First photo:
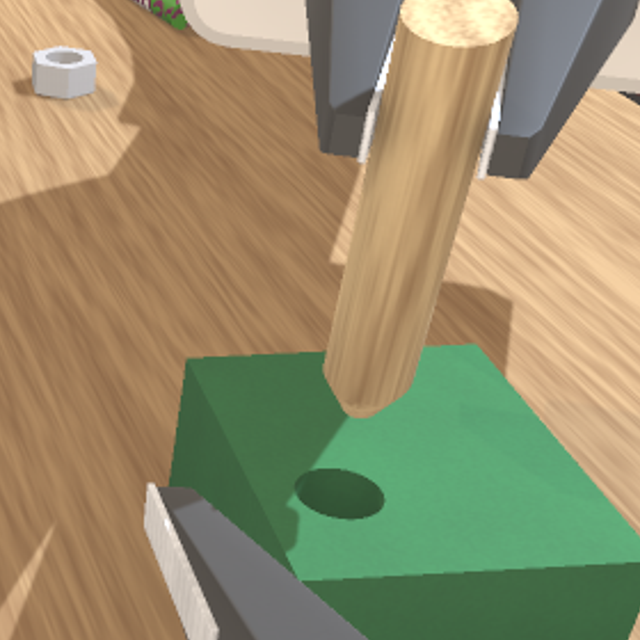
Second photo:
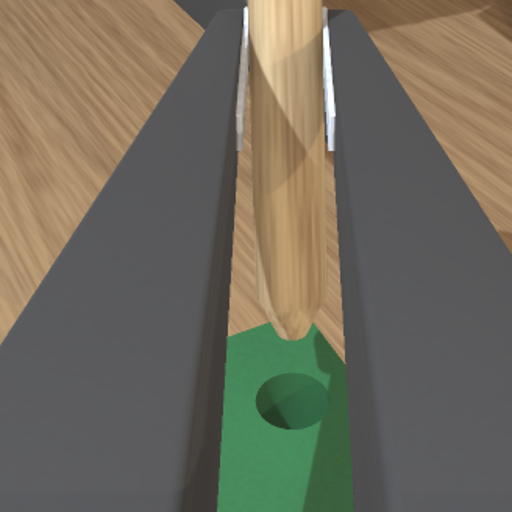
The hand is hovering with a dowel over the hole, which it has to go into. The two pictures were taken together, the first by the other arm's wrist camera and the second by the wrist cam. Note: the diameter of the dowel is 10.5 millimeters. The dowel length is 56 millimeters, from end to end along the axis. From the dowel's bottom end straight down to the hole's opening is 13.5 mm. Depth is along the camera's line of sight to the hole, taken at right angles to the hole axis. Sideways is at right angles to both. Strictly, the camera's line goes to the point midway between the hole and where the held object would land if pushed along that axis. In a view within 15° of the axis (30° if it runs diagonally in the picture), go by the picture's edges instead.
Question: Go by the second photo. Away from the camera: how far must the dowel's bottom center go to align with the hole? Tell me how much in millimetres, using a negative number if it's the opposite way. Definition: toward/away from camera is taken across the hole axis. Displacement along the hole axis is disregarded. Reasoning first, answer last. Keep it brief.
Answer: The second photo: bottom at [292, 333], hole at [292, 400]
The first photo: bottom at [359, 405], hole at [339, 493]
Let g be the gap along the axis, d the offset away from the second photo's camera, and s the offset to the right in the second photo
s ≈ 0.0 mm
In the second photo it looks 9.3 mm out along the axis: 0.7 g + 0.72 d = 9.3
In the first photo it looks 11.2 mm out along the axis: 0.83 g - 0.56 d + 0.01 s = 11.2
Solving: g = 13.4 mm, d = -0.1 mm
=> 0.1
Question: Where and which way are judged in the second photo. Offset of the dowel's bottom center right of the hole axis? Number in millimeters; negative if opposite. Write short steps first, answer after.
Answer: Bottom at [292, 333], hole at [292, 400]
Gap along the axis ≈ 13.5 mm
Pushed straight in, it lands at [292, 401]
Its miss has a component of 0.3 px left
Scale that way ≈ 6.52 px/mm
Offset = 0.3 / 6.52 = 0.0 mm
=> 0.0
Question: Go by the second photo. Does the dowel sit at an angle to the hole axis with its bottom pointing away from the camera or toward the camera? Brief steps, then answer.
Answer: If it were straight, the dowel would be seen about 48° from end-on
It's seen about 64° from end-on
Its rear end leans 64 - 48 = 16° away from the camera, so its bottom points toward the camera
=> toward
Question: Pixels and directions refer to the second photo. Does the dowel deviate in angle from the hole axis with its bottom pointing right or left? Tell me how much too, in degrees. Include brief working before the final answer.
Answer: Bottom at [292, 333]
30 mm back along its center line: [287, 137]
If it were straight, that would be at [291, 163]
The difference has a component of 4.1 px left
At about 7.15 px/mm, that's 4.1 / 7.15 = 0.6 mm
Its rear end leans asin(0.6 / 30) = 1° that way, so its bottom points right
=> 1° right
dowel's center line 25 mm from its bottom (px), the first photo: [397, 257]
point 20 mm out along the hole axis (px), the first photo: [369, 361]
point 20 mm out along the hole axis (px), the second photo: [292, 297]
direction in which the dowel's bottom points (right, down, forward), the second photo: [0.02, 0.99, 0.15]
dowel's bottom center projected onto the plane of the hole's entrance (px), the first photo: [339, 492]
